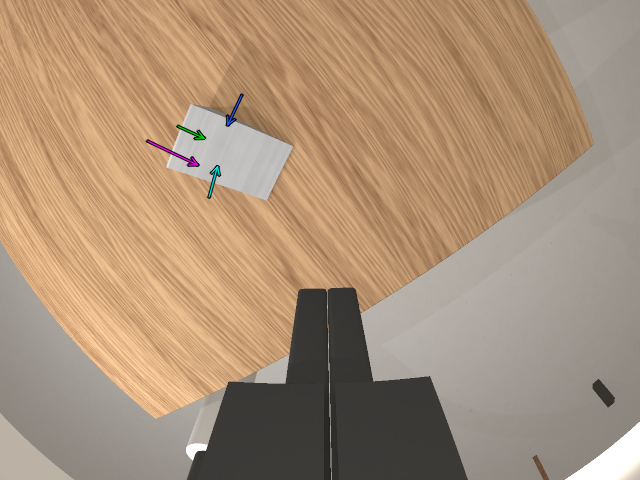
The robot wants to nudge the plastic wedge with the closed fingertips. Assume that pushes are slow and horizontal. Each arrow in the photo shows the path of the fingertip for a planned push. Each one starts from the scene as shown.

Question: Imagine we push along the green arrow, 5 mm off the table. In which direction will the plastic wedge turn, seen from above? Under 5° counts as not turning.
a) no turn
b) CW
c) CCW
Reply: a

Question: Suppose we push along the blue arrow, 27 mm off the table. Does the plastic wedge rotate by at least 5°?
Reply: No.
